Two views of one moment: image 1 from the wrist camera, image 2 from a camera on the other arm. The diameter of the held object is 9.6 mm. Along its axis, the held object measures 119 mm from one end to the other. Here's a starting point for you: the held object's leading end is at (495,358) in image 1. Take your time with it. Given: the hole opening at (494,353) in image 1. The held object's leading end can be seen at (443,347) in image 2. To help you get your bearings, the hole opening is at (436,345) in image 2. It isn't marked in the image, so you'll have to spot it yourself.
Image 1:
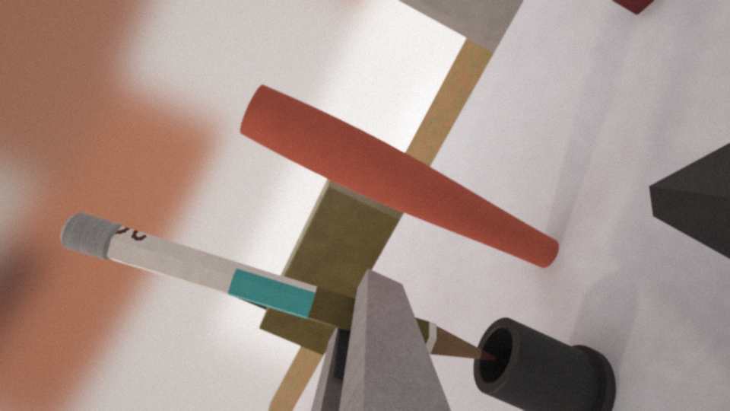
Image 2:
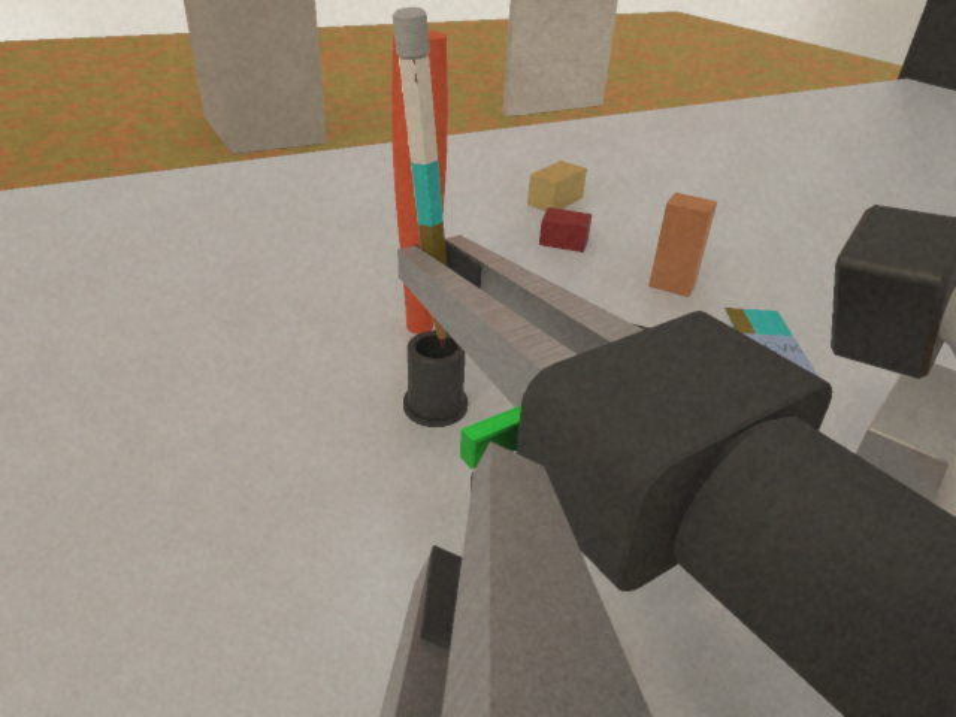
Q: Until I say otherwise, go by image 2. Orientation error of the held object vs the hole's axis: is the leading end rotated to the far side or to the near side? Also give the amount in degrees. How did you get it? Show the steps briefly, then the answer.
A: If it were straight, the held object would be seen about 56° from end-on
It's seen about 52° from end-on
Its back end leans 56 - 52 = 4° to the near side, so its leading end points to the far side
Answer: far side, 4°
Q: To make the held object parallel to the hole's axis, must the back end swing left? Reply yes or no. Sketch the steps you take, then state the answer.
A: Leading end at (443,347)
50 mm back along its center line: (431,232)
If it were straight, that would be at (445,227)
The difference has a component of 14.2 px left
At about 2.92 px/mm, that's 14.2 / 2.92 = 4.9 mm
Its back end leans asin(4.9 / 50) = 6° that way, so its leading end points right
Answer: no
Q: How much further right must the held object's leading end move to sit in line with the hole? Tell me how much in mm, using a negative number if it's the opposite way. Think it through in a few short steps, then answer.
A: Leading end at (443,347), hole at (436,345)
Gap along the axis ≈ 1.4 mm
Pushed straight in, it lands at (443,350)
Its miss has a component of 6.6 px right
Scale that way ≈ 2.57 px/mm
Offset = 6.6 / 2.57 = 2.6 mm
Answer: -2.6
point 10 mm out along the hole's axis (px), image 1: (464,340)
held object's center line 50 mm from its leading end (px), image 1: (328,307)
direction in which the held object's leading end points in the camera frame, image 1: [0.94, 0.32, 0.11]
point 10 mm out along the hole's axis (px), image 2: (436,324)
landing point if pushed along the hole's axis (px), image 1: (499,360)
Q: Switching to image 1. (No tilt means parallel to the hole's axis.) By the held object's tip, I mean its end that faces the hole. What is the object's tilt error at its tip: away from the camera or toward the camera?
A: The tip is off by 3° toward the camera.
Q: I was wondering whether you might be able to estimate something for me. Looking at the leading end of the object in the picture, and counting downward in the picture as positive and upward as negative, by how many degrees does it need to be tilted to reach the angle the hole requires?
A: +6°
